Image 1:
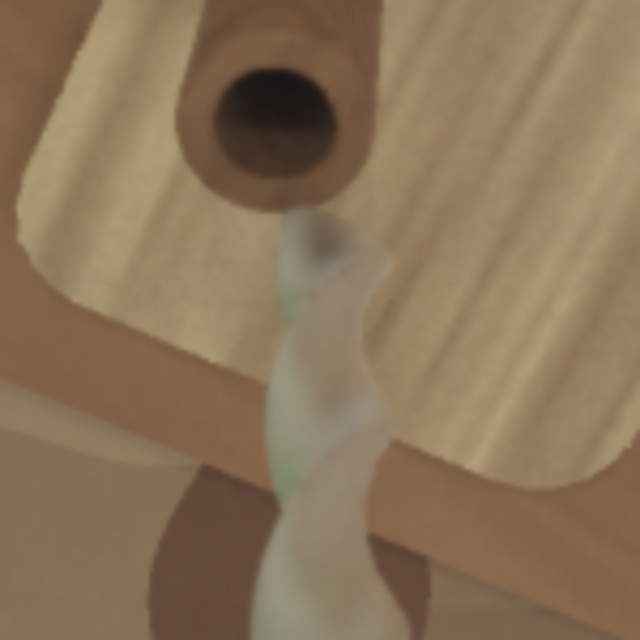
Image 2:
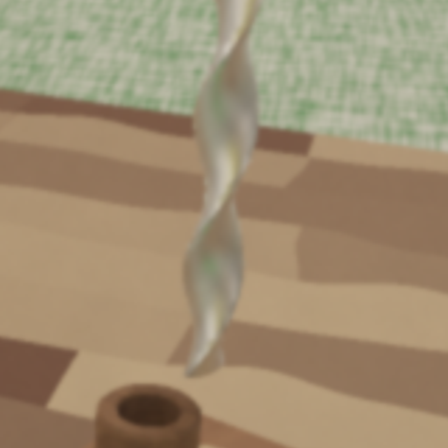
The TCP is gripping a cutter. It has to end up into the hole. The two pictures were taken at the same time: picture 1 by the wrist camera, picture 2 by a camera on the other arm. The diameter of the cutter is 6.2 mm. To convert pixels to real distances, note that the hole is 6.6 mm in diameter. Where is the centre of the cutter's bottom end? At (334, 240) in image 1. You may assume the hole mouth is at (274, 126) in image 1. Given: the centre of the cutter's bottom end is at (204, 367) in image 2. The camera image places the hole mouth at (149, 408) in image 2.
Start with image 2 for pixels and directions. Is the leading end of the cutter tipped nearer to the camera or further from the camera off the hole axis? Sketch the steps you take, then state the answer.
Leading end at (204, 367)
30 mm back along its center line: (229, 78)
If it were straight, that would be at (228, 82)
The difference has a component of 4.6 px further from the camera
At about 3.76 px/mm, that's 4.6 / 3.76 = 1.2 mm
Its tail end leans asin(1.2 / 30) = 2° that way, so its leading end points nearer to the camera
Final answer: Nearer
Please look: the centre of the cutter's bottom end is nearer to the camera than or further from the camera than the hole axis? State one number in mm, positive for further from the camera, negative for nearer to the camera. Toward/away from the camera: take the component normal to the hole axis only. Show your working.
Image 2: leading end at (204, 367), hole at (149, 408)
Image 1: leading end at (334, 240), hole at (274, 126)
Let g be the gap along the axis, d the offset away from image 2's camera, and s the offset to the right in image 2
s ≈ 5.3 mm
In image 2 it looks 4.5 mm out along the axis: 0.85 g + 0.52 d - 0.01 s = 4.5
In image 1 it looks 4.2 mm across the axis (right is positive): 0.97 d + 0.25 s = 4.2
Solving: g = 3.5 mm, d = 3.0 mm
Final answer: 3.0
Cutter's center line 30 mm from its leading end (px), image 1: (331, 576)
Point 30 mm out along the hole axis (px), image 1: (223, 420)
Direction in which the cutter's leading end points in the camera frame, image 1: [-0.01, -0.36, 0.93]
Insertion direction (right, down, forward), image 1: [0.04, -0.36, 0.93]
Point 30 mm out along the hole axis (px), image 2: (167, 128)
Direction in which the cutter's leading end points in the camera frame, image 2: [-0.04, 0.85, 0.52]
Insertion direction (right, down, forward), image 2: [-0.03, 0.83, 0.55]
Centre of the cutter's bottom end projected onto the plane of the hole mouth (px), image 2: (201, 397)
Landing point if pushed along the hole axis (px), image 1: (337, 211)
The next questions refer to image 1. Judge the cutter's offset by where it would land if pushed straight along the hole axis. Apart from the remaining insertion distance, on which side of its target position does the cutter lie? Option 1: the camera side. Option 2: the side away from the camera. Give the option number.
2
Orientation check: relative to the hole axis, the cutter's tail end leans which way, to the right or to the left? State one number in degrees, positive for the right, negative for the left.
2
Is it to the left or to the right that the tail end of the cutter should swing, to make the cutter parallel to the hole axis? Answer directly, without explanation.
Left
